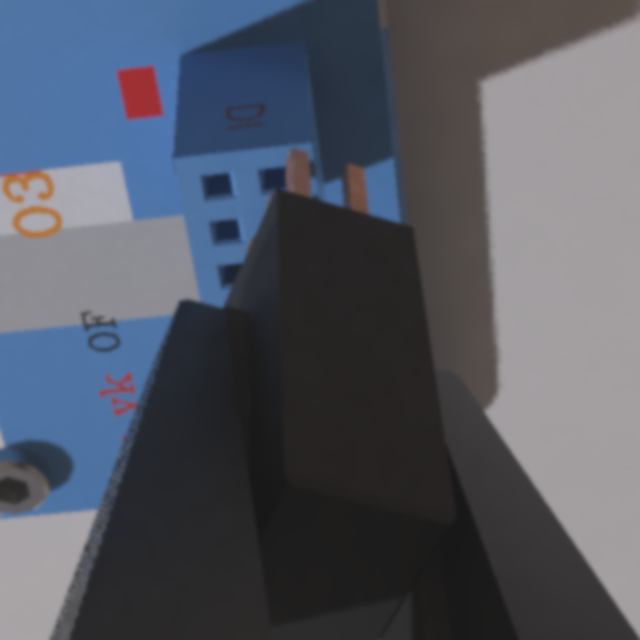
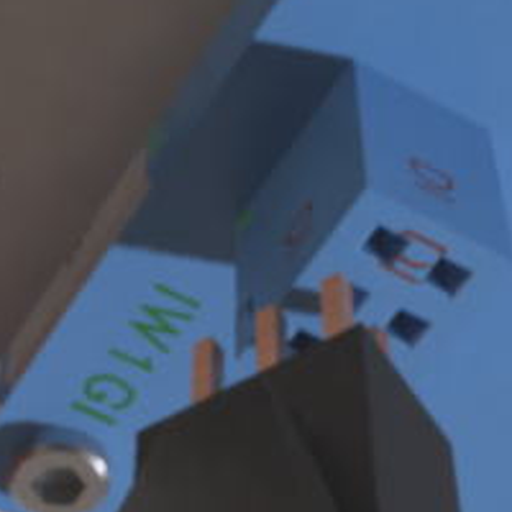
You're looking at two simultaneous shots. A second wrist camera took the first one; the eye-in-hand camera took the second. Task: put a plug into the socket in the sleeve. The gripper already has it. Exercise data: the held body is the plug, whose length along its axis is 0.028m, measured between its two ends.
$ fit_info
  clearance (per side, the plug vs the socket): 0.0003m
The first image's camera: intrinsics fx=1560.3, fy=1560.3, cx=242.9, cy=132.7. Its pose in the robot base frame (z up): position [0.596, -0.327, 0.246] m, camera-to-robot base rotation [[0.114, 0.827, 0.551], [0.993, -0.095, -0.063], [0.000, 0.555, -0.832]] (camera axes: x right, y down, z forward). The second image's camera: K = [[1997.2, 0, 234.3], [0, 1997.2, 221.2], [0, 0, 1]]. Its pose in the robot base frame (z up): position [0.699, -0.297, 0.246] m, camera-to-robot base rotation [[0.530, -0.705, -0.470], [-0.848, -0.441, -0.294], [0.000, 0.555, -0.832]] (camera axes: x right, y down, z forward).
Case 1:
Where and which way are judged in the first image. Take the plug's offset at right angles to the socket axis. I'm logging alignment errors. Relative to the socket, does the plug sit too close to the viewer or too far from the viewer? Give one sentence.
It sits too close to the viewer.
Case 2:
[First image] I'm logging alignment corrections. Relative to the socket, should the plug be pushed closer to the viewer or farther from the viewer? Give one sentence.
It should be pushed farther from the viewer.
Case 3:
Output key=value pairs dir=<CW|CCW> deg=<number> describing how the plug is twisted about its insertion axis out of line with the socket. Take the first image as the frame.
dir=CW deg=27.2
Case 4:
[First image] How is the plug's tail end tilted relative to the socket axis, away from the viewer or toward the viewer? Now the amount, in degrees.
0.0 deg
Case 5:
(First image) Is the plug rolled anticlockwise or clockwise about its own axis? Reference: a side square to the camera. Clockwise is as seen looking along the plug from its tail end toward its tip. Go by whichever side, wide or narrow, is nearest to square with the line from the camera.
clockwise
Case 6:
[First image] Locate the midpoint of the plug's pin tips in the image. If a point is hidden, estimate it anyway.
(303, 209)
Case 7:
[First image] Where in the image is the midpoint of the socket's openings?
(254, 229)
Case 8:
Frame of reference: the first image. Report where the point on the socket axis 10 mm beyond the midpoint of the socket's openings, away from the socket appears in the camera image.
(256, 335)
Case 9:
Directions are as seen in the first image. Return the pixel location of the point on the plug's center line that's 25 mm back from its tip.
(321, 528)
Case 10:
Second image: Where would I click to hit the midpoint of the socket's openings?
(373, 313)
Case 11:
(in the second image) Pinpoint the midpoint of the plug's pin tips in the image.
(290, 341)
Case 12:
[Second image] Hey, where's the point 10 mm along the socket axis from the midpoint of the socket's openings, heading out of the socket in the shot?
(386, 449)
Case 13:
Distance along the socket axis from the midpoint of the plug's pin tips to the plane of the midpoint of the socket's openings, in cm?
0.2 cm
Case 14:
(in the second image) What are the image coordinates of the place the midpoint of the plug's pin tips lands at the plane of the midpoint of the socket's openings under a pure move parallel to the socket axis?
(289, 319)
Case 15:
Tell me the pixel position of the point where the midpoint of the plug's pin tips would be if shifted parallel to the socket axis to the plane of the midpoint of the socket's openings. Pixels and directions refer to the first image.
(303, 193)
